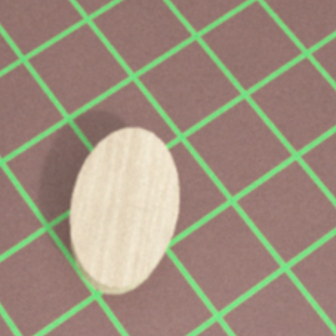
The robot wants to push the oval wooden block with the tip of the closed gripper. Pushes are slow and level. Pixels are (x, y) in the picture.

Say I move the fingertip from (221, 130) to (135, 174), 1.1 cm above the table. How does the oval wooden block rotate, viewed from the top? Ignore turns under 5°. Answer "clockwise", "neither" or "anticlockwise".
anticlockwise
